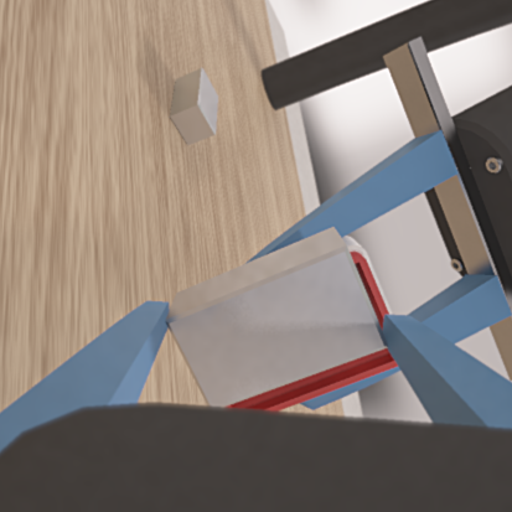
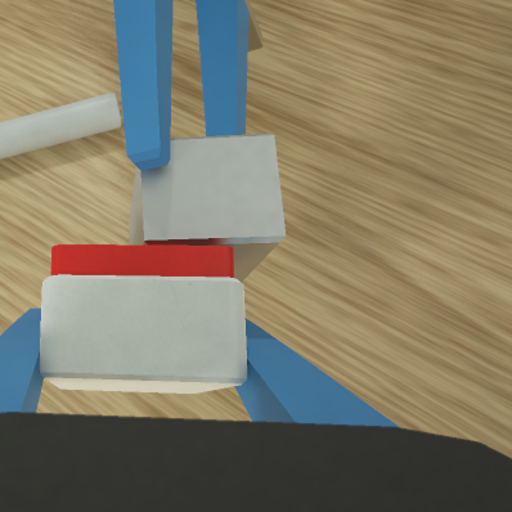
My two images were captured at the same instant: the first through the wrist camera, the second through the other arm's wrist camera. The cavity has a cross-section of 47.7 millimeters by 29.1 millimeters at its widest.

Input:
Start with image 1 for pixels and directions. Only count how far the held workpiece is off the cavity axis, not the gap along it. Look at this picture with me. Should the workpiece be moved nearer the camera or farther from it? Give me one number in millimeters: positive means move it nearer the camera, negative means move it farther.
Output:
-13 mm
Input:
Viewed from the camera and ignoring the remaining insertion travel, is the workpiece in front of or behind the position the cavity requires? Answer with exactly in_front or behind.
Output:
in_front
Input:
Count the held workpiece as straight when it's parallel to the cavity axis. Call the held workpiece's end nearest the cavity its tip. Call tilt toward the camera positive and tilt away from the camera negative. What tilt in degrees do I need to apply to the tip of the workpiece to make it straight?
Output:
-3°
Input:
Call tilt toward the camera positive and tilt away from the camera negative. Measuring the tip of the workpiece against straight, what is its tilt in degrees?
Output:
+3°
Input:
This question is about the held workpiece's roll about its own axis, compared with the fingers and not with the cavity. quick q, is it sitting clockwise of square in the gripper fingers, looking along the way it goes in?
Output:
no
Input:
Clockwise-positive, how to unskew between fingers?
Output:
+27°
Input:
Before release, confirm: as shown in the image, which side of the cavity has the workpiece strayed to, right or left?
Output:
Left
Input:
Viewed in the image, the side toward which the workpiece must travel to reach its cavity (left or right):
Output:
Right
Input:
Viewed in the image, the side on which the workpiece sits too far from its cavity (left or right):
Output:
Left
